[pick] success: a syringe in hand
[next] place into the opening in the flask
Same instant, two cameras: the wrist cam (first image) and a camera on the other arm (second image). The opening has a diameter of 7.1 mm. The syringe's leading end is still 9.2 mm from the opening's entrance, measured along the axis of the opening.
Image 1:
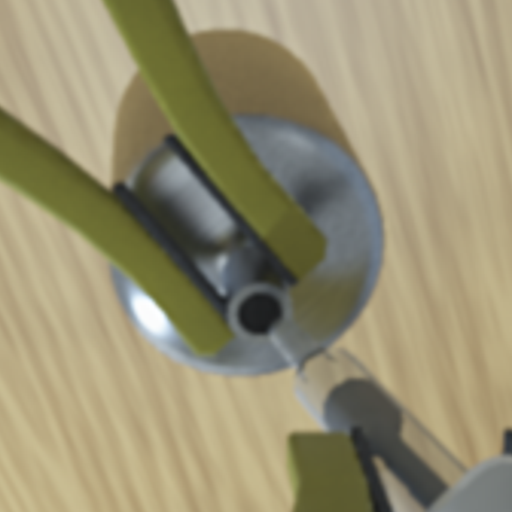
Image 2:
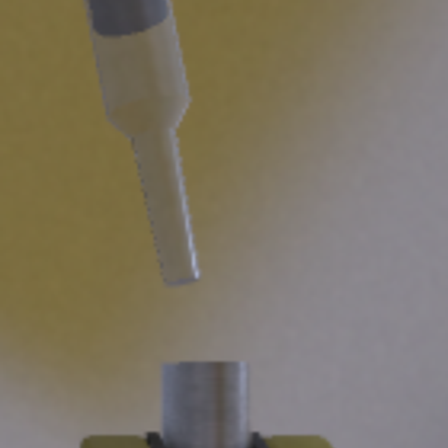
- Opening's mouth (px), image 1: [260, 314]
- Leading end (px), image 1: [283, 331]
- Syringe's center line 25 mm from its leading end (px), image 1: [339, 392]
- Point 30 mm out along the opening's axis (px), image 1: [277, 393]
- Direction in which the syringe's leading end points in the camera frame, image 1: [-0.20, -0.37, 0.90]
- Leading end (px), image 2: [182, 281]
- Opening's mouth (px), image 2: [206, 363]
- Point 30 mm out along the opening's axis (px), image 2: [206, 92]
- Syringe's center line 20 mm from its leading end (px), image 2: [148, 110]
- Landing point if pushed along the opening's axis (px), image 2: [182, 364]
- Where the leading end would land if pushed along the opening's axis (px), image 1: [277, 309]

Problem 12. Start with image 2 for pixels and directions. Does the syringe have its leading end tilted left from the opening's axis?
No

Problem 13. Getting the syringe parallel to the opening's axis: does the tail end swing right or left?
Right

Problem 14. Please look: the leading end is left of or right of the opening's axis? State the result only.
Left

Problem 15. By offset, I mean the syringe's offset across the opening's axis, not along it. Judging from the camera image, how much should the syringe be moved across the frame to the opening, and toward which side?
2.6 mm toward the right

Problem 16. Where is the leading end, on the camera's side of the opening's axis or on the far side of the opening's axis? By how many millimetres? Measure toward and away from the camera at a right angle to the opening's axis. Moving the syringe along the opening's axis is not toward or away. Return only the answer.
Far side, 0.8 mm

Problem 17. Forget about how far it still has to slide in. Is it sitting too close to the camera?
No

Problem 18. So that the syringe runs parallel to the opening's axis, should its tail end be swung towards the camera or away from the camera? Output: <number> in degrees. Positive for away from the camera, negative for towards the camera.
-4.9

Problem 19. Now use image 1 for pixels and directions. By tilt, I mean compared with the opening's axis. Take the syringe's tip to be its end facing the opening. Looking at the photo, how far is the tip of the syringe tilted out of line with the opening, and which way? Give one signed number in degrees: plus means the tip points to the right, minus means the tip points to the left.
-12.0°

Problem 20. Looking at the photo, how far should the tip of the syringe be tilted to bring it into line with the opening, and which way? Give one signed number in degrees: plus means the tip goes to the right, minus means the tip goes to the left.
12.0°
